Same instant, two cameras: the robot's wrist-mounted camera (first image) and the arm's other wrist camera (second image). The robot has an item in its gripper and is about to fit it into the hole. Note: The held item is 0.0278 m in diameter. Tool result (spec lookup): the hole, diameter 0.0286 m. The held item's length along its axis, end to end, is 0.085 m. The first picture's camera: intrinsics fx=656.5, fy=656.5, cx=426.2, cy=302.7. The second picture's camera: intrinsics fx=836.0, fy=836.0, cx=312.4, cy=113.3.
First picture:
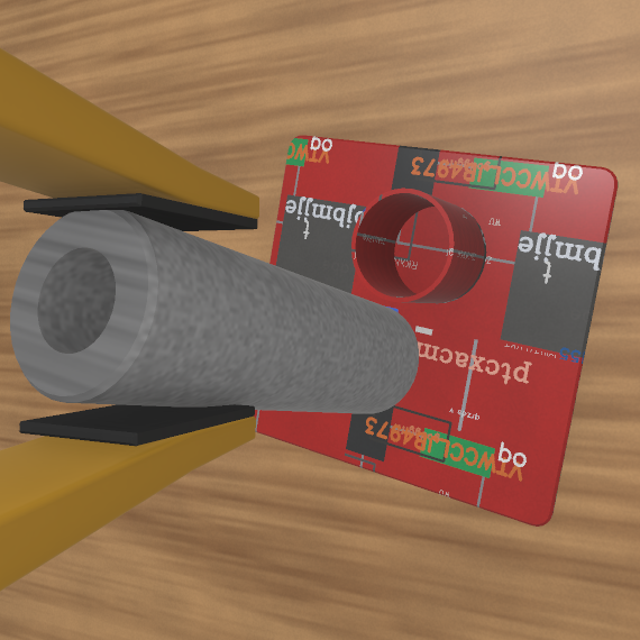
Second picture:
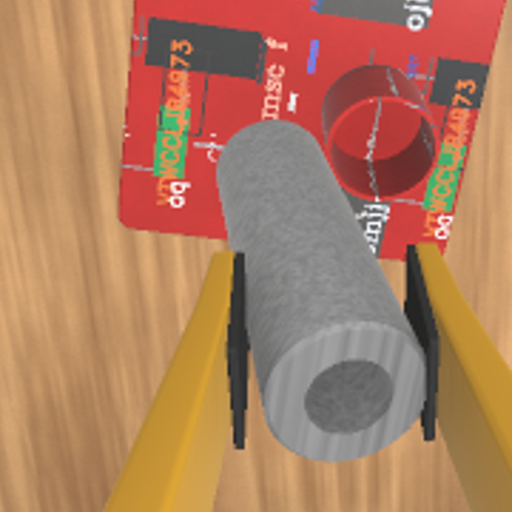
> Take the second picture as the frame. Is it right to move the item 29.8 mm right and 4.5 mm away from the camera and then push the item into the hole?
No. Swing the item's rear end 9.1° left, pivoting on its tip. Then make that move, and slide it straight in.
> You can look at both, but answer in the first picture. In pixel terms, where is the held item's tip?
x=369, y=358
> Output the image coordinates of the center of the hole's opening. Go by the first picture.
x=400, y=245
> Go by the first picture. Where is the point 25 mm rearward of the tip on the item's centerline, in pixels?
x=315, y=347
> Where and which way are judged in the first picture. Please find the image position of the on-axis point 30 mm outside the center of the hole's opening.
x=343, y=233
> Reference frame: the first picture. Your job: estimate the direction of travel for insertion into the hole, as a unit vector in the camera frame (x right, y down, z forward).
[0.41, 0.01, 0.91]
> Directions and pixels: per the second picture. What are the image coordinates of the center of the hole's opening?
x=383, y=149
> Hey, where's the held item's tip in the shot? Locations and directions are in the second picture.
x=271, y=170
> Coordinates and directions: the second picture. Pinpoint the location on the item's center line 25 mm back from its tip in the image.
x=287, y=217
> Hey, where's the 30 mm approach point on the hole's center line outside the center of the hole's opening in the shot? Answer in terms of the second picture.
x=397, y=201
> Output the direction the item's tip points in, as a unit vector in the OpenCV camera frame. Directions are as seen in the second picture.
[-0.19, -0.36, 0.91]
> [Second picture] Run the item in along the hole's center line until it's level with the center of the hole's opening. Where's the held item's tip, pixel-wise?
x=271, y=148
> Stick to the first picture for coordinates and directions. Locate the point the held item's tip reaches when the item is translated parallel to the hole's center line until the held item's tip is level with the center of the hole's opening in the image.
x=393, y=355
